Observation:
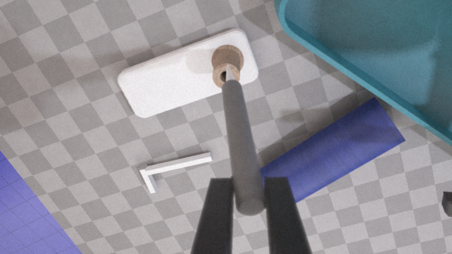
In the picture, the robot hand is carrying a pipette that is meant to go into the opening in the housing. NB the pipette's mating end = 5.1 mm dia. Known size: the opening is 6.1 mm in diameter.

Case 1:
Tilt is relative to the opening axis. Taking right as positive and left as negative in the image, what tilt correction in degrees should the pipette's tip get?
7°
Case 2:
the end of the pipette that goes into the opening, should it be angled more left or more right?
right
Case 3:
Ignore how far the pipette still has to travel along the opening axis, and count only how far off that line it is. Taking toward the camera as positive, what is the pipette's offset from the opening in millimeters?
6.2 mm
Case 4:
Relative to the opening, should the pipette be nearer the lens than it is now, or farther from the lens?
Farther
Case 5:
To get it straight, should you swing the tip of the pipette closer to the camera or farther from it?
farther
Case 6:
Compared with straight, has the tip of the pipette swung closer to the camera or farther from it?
closer
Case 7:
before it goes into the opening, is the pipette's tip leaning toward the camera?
yes
